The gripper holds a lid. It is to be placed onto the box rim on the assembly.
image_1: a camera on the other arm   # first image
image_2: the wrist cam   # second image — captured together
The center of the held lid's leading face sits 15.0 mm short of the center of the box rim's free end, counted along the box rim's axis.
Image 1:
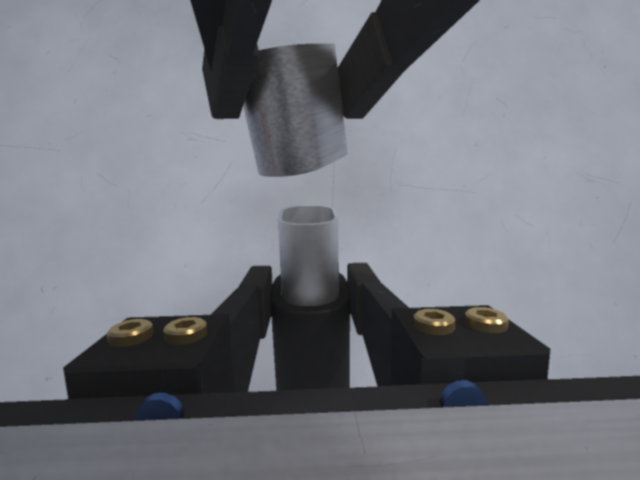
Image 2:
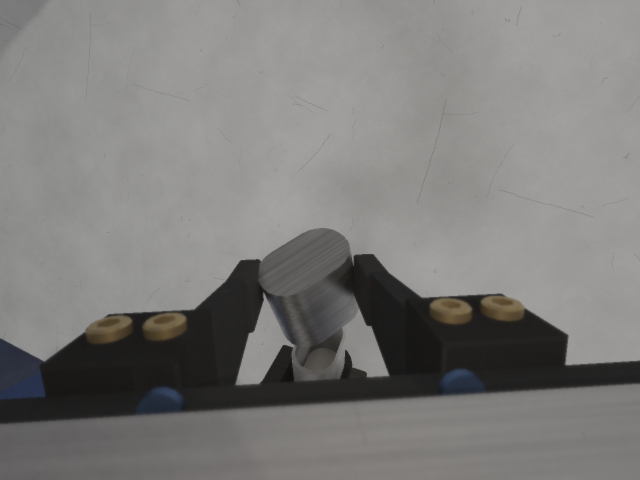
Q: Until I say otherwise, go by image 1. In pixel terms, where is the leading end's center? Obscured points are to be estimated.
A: x=304, y=162
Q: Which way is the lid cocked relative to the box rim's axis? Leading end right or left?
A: right
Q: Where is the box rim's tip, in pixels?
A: x=308, y=213
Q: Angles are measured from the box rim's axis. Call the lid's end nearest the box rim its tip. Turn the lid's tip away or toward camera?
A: toward
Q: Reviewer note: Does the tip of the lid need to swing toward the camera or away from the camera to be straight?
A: The tip needs to swing 7° toward the camera.
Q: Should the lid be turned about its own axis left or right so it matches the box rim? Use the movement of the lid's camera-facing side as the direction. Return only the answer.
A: right
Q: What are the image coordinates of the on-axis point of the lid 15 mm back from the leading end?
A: x=295, y=109
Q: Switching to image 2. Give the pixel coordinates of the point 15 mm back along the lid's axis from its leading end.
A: x=312, y=288
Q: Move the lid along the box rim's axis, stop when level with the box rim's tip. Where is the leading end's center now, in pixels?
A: x=320, y=336
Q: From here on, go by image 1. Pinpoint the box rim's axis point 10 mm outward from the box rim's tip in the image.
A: x=307, y=180
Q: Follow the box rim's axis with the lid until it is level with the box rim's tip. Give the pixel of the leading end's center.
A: x=306, y=212
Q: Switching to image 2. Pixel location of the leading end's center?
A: x=320, y=312
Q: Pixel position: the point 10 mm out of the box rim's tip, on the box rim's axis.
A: x=319, y=326
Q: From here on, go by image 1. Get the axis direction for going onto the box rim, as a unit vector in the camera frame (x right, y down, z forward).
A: [0.02, 0.96, 0.29]
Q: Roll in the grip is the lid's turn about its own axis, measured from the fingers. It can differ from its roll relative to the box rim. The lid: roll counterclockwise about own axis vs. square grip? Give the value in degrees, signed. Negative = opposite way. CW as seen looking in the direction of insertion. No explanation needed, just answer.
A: 32
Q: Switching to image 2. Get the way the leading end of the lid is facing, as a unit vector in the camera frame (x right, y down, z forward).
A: [0.18, 0.71, 0.69]
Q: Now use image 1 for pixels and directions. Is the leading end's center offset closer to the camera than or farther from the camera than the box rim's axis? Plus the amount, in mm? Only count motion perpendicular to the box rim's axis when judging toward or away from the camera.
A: 2.5 mm farther
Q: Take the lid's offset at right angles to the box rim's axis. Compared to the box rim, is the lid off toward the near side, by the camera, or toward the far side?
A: Toward the far side, 2.5 mm.
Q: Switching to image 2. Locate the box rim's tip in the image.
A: x=319, y=342
